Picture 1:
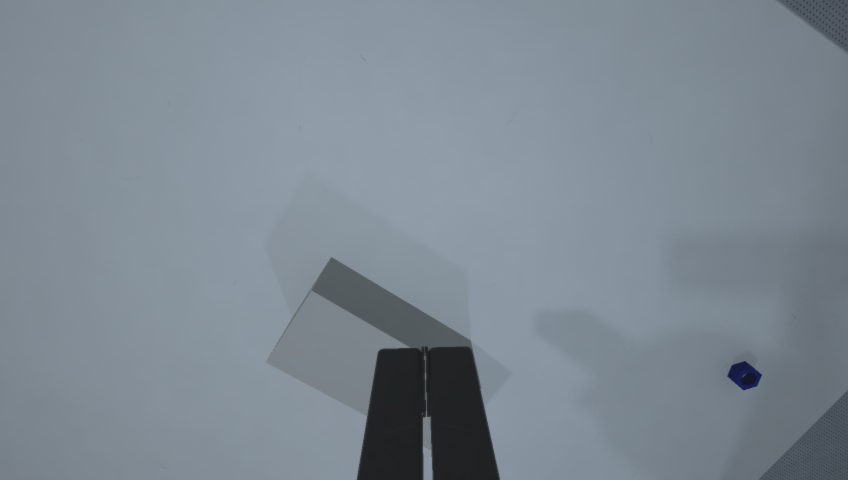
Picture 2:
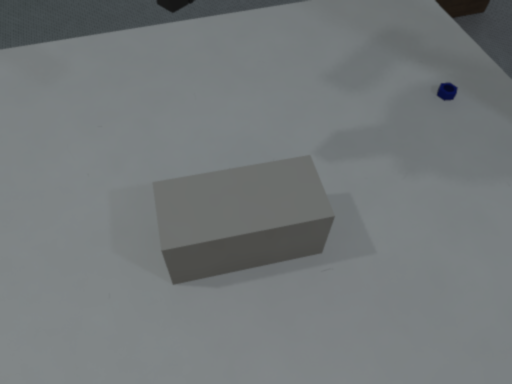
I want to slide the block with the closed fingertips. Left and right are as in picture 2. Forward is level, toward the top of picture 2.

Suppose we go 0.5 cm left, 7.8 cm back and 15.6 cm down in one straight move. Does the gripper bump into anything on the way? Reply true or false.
true
